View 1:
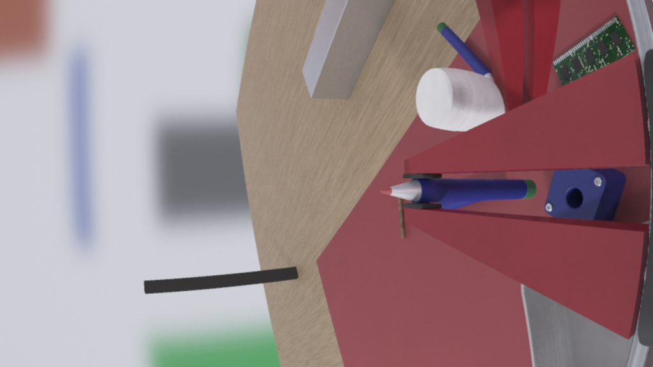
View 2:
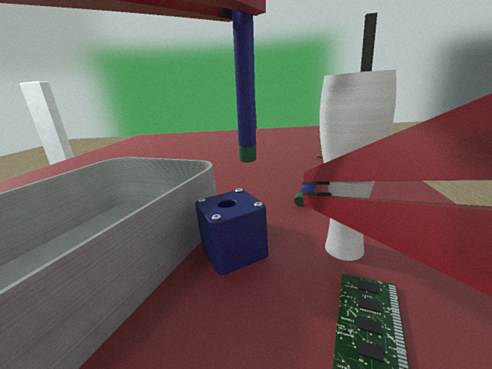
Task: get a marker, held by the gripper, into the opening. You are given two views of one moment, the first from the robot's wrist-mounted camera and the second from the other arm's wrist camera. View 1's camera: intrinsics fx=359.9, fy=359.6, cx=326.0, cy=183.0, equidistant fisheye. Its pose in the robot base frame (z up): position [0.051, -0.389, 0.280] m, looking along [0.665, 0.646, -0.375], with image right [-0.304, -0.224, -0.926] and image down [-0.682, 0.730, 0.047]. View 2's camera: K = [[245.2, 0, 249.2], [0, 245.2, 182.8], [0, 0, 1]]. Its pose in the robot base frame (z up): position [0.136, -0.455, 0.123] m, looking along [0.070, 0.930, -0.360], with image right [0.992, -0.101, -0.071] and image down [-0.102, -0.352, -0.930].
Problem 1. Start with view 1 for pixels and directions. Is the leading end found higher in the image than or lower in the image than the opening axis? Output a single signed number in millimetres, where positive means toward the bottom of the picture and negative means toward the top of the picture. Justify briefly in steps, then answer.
Leading end at (530, 189), opening at (573, 198)
Gap along the axis ≈ 30.0 mm
Pushed straight in, it lands at (552, 186)
Its miss has a component of 14.2 px toward the top of the picture
Scale that way ≈ 1.4 px/mm
Offset = 14.2 / 1.4 = 10.1 mm
Final answer: -10.1
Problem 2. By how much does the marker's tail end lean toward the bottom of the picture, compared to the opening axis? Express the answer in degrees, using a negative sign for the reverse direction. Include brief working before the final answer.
Leading end at (530, 189)
50 mm back along its center line: (481, 189)
If it were straight, that would be at (481, 193)
The difference has a component of 4.1 px toward the top of the picture
At about 1.71 px/mm, that's 4.1 / 1.71 = 2.4 mm
Its tail end leans asin(2.4 / 50) = 3° that way, so its leading end points toward the bottom of the picture
Final answer: -3
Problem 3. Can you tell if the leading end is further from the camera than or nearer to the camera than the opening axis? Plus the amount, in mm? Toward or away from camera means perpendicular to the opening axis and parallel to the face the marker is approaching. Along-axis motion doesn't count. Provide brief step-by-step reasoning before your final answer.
View 1: leading end at (530, 189), opening at (573, 198)
View 2: leading end at (248, 160), opening at (226, 203)
Let g be the gap along the axis, d the offset away from view 1's camera, and s the offset downward in view 1
s ≈ -10.1 mm
In view 1 it looks 29.7 mm out along the axis: 0.48 g + 0.87 d + 0.03 s = 29.7
In view 2 it looks 29.9 mm out along the axis: 0.9 g + 0.32 d + 0.28 s = 29.9
Solving: g = 30.0 mm, d = 17.9 mm
Final answer: further, 17.9 mm
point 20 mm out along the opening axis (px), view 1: (560, 200)
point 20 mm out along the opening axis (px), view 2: (223, 178)
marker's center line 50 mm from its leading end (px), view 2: (245, 88)
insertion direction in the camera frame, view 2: [0.07, 0.93, 0.36]
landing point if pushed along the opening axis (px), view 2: (250, 196)
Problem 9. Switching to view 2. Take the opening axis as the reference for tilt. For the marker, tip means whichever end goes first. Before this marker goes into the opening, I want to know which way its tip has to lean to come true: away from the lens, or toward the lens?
Toward the lens
